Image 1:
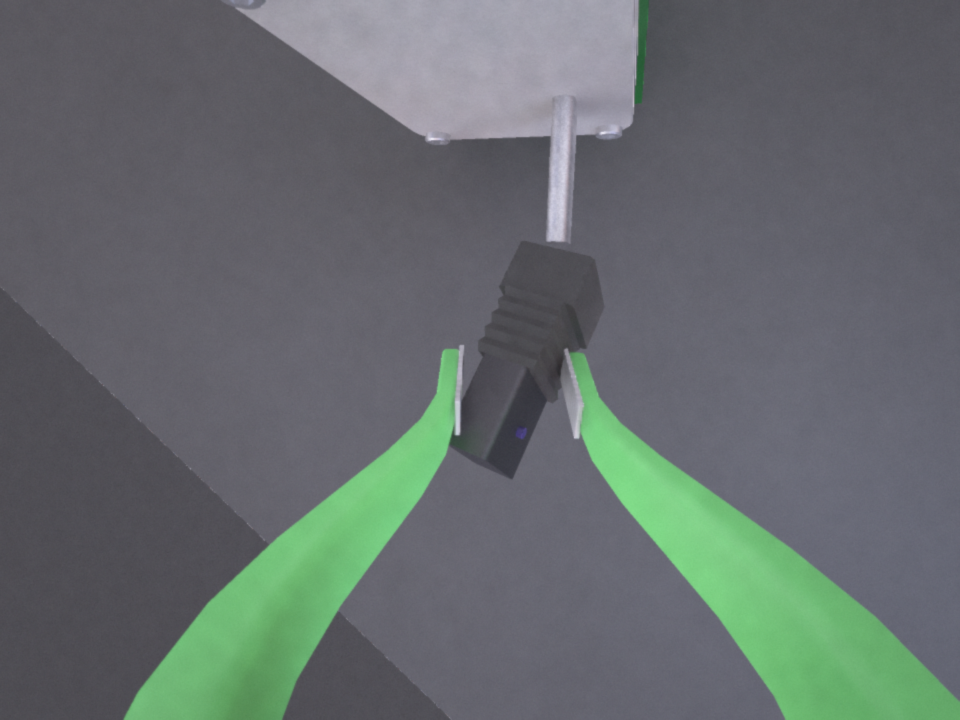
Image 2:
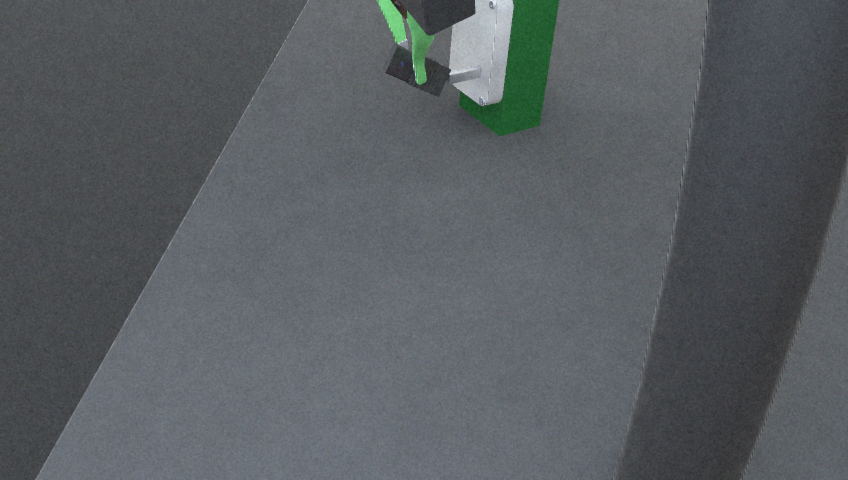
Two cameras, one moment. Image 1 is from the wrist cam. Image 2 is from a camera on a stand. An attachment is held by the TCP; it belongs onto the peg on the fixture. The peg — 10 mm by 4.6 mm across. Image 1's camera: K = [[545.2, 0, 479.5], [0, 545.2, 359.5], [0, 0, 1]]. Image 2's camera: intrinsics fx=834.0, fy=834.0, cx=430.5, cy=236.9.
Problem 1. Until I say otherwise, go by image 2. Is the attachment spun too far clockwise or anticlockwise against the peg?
anticlockwise

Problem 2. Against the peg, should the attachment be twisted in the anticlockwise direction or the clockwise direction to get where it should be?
clockwise

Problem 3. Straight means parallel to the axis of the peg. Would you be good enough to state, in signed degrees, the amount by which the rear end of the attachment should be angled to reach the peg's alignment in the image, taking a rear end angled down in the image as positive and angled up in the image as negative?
+32°

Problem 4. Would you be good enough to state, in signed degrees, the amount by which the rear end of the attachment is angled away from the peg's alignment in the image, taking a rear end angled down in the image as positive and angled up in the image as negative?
-32°

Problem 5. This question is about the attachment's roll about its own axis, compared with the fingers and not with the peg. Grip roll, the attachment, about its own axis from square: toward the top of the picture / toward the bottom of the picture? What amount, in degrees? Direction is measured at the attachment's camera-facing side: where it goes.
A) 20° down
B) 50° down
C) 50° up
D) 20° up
D

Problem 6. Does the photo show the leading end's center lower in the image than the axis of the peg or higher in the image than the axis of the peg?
lower

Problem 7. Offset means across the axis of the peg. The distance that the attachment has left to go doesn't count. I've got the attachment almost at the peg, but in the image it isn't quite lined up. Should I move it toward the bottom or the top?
top

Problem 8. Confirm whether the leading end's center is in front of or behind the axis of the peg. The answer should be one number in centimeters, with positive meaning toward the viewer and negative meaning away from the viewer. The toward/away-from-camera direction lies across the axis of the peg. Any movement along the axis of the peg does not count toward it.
+0.16

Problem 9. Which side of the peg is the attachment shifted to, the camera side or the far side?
The camera side, 1.6 mm.
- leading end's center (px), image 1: x=564, y=275
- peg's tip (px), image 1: x=558, y=242
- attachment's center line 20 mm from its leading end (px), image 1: x=527, y=356
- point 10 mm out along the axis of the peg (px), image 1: x=555, y=289
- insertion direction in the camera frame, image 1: [0.03, -0.99, -0.15]
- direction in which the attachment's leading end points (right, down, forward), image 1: [0.42, -0.88, 0.23]
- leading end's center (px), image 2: x=441, y=80
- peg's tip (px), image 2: x=447, y=78
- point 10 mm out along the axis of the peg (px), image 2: x=436, y=80
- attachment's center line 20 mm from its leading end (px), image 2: x=418, y=70
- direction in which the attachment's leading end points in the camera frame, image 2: [0.84, 0.29, 0.46]
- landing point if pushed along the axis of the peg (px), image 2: x=449, y=79
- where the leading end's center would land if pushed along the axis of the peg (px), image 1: x=566, y=243

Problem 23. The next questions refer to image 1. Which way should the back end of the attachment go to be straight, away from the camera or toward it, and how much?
Away from the camera, 26 degrees.
